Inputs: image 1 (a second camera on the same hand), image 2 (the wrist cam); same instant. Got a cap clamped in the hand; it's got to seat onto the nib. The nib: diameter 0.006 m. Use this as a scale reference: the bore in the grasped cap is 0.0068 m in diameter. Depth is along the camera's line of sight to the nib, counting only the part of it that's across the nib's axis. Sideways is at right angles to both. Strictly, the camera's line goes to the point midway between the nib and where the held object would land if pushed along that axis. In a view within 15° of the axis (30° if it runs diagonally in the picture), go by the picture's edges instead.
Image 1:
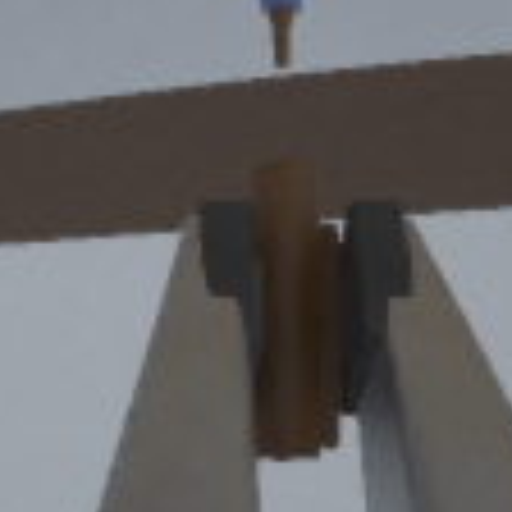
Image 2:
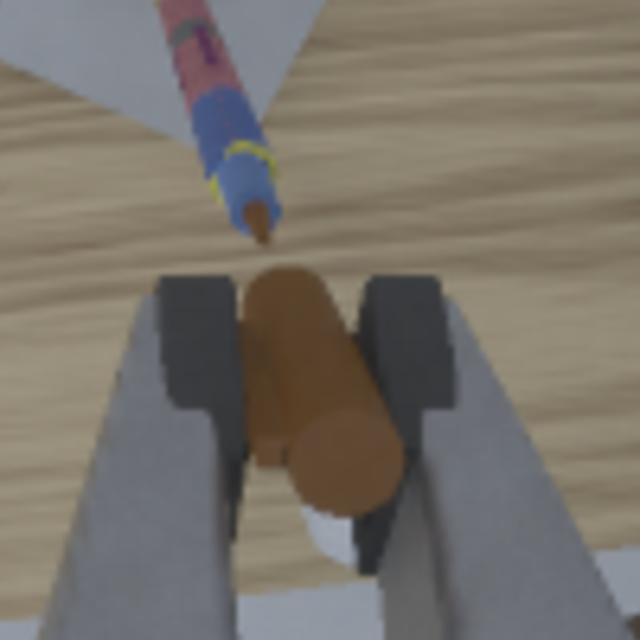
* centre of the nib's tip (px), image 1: (282, 66)
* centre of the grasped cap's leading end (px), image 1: (282, 166)
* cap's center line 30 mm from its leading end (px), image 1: (285, 408)
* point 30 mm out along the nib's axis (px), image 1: (286, 297)
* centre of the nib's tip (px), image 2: (264, 239)
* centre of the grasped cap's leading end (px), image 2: (286, 307)
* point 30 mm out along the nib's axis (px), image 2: (307, 363)
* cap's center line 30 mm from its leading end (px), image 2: (334, 432)
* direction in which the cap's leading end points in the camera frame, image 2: [0.00, -0.36, 0.93]
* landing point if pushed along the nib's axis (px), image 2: (268, 255)
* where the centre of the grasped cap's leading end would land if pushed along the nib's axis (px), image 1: (280, 62)

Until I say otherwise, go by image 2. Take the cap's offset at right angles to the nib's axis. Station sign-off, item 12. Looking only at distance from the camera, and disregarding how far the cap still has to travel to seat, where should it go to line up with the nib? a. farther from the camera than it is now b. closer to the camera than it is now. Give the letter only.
b

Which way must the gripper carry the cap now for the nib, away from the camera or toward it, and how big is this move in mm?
Toward the camera, 1.8 mm.

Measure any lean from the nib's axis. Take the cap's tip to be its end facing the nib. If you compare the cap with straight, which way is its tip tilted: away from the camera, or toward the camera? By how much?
Away from the camera, 4 degrees
